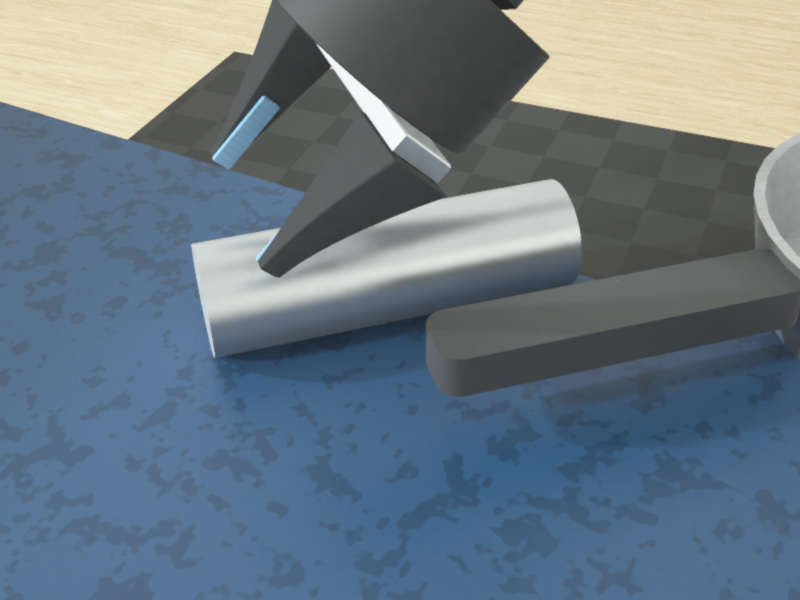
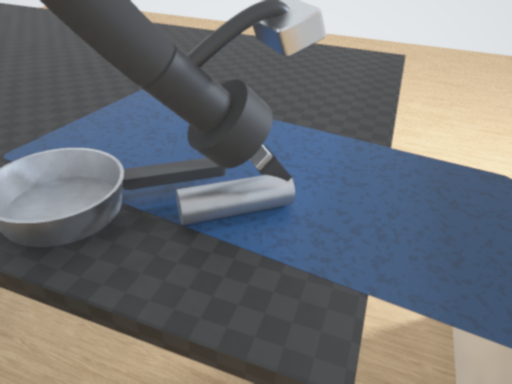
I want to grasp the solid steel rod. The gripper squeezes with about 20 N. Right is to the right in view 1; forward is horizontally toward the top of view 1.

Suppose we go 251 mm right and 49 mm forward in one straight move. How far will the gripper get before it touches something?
All the way
